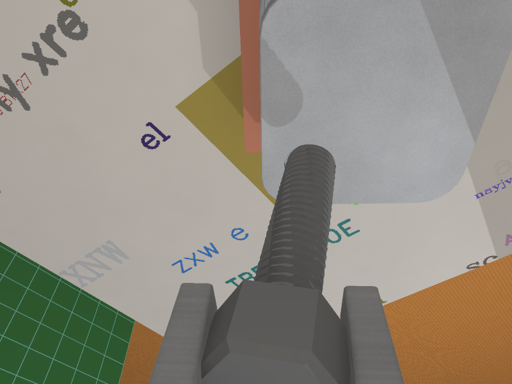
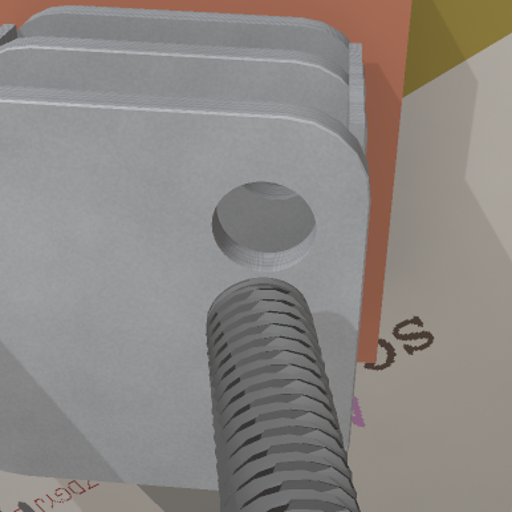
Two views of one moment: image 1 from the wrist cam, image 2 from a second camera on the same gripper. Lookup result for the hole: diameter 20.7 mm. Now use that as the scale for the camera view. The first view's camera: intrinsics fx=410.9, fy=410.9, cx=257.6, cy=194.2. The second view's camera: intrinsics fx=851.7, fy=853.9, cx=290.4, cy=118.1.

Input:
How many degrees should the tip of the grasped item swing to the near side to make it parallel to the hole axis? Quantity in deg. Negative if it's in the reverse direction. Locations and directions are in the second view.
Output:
0
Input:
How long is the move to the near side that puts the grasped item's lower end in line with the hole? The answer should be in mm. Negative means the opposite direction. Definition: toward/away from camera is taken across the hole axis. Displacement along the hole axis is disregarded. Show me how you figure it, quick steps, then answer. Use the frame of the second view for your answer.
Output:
The second view: tip at (258, 317), hole at (263, 227)
The first view: tip at (311, 164), hole at (307, 163)
Let g be the gap along the axis, d the offset away from the second view's camera, and s the offset to the right in the second view
s ≈ 1.6 mm
In the second view it looks 16.5 mm out along the axis: 0.54 g + 0.84 d - 0.01 s = 16.5
In the first view it looks 0.5 mm out along the axis: 0.59 g - 0.77 d - 0.24 s = 0.5
Solving: g = 14.8 mm, d = 10.2 mm
Answer: 10.2
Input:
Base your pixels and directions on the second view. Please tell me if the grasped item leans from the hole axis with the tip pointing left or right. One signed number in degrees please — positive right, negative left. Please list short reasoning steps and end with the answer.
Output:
Tip at (258, 317)
30 mm back along its center line: (278, 444)
If it were straight, that would be at (239, 439)
The difference has a component of 40.1 px right
At about 6.46 px/mm, that's 40.1 / 6.46 = 6.2 mm
Its tail end leans asin(6.2 / 30) = 12° that way, so its tip points left
Answer: -12
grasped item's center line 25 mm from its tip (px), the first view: (303, 203)
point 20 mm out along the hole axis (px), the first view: (311, 192)
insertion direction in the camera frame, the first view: [0.00, -0.64, 0.77]
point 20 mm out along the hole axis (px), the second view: (253, 288)
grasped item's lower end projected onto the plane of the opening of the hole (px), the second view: (265, 271)
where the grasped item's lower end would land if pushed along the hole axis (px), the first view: (307, 144)
